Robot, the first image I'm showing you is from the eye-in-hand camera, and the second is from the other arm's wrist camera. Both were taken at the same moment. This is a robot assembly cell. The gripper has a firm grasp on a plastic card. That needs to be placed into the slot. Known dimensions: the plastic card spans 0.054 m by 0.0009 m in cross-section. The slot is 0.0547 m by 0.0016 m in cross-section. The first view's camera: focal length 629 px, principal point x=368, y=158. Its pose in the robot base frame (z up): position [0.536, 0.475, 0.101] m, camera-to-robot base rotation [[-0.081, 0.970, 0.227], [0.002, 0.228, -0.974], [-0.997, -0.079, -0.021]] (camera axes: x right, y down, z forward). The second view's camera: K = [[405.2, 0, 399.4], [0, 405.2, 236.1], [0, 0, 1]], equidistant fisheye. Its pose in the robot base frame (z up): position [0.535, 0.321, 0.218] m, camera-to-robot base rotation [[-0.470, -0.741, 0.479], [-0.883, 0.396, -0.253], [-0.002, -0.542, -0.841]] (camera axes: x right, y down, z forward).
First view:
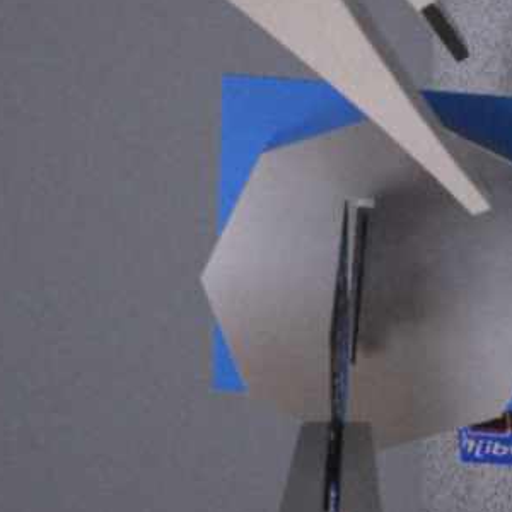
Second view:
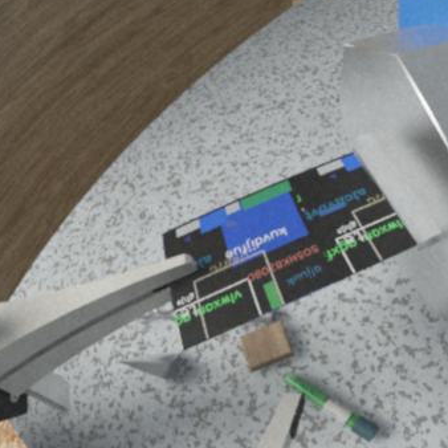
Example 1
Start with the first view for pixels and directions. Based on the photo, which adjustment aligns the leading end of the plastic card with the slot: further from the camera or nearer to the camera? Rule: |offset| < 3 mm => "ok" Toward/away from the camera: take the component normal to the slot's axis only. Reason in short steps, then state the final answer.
The first view: tip at x=347, y=279, slot at x=359, y=291
The second view: tip at x=381, y=193, slot at x=380, y=190
Let g be the gap along the axis, d the offset away from the first view's camera, and s the offset to the right in the first view
s ≈ -4.2 mm
In the first view it looks -3.8 mm out along the axis: 0.42 g + 0.91 d + 0.02 s = -3.8
In the second view it looks 0.0 mm out along the axis: 0.97 g + 0.16 d + 0.2 s = 0.0
Solving: g = 1.7 mm, d = -4.9 mm
=> Further
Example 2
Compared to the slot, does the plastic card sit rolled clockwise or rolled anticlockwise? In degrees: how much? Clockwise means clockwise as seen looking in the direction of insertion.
5° anticlockwise
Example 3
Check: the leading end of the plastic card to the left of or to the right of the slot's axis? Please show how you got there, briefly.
Tip at x=347, y=279, slot at x=359, y=291
Gap along the axis ≈ 1.6 mm
Pushed straight in, it lands at x=347, y=277
Its miss has a component of 12.5 px to the left
Scale that way ≈ 3.0 px/mm
Offset = 12.5 / 3.0 = 4.2 mm
=> Left
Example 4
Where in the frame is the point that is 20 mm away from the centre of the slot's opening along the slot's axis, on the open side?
x=358, y=319
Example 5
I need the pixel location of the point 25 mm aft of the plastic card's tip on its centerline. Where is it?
x=344, y=314
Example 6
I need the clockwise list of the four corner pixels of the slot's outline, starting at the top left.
x=363, y=215, x=367, y=215, x=355, y=362, x=350, y=362
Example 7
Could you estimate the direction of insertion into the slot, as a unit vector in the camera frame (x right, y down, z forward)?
[0.00, -0.23, 0.97]
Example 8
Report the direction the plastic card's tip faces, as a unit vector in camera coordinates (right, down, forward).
[0.00, -0.23, 0.97]
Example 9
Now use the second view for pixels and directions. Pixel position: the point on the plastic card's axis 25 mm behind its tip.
x=319, y=219
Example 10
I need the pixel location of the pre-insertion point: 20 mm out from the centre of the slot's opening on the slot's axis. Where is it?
x=333, y=209
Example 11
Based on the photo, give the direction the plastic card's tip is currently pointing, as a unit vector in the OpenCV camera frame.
[0.88, -0.40, 0.25]
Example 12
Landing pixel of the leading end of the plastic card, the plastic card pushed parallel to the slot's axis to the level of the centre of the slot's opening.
x=385, y=191
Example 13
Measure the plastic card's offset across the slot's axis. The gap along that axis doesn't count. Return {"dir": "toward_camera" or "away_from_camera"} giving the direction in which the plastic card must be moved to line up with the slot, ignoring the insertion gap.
{"dir": "away_from_camera"}
